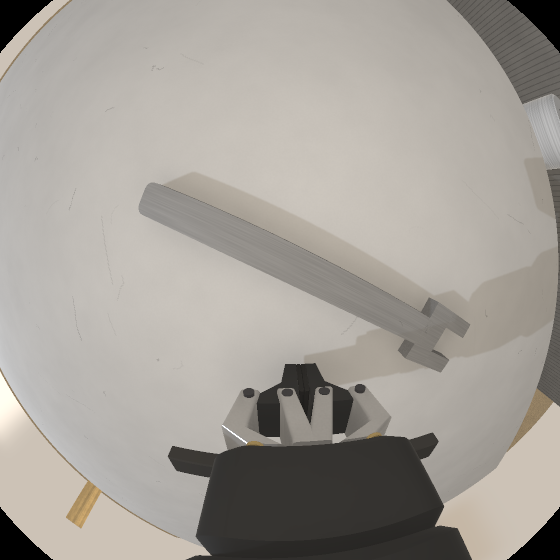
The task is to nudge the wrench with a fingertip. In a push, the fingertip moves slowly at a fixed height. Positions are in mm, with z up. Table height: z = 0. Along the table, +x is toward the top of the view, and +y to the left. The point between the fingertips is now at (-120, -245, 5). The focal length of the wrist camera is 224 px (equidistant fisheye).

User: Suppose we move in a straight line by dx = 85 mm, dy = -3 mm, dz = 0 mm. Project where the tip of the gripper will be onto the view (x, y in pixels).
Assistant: (312, 205)

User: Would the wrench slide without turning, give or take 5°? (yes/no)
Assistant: no
